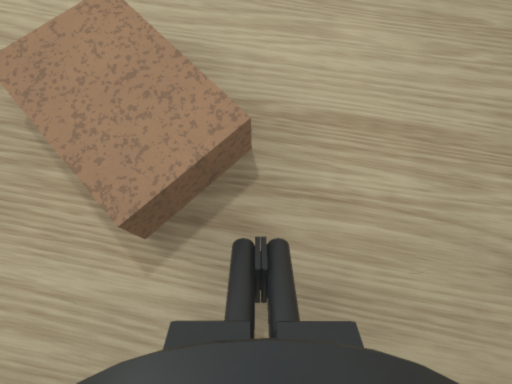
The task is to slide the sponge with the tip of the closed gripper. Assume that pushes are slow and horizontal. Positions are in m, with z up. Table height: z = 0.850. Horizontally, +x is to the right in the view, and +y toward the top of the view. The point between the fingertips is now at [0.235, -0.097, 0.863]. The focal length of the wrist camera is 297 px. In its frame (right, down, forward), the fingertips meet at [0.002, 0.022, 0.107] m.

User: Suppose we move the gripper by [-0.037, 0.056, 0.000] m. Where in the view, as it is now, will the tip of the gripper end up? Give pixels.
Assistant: [171, 116]

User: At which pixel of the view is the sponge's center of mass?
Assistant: [126, 107]

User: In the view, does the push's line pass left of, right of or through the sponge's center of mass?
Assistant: Right of it

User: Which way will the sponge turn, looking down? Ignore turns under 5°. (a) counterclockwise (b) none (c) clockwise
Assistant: a
